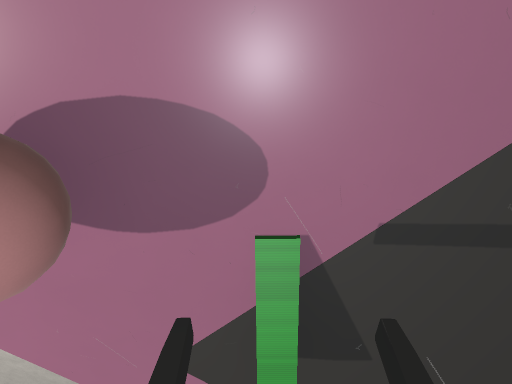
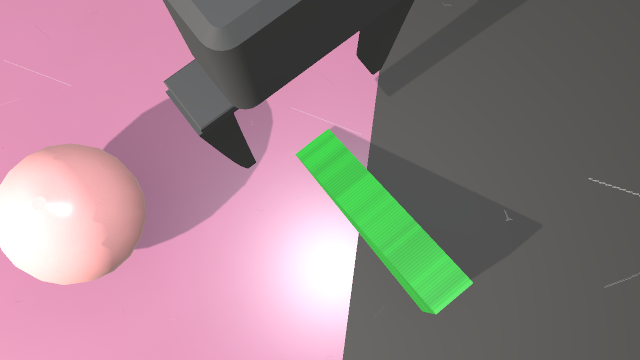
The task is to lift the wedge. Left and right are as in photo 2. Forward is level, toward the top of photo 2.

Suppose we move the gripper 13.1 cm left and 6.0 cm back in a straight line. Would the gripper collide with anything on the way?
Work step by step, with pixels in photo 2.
Path of the gripper's tip: (307, 108) to (36, 227)
Height above the table: 6.0 cm to 6.0 cm
After 6.6 cm, a finger hits the ball at (106, 202).
Answer: Yes.
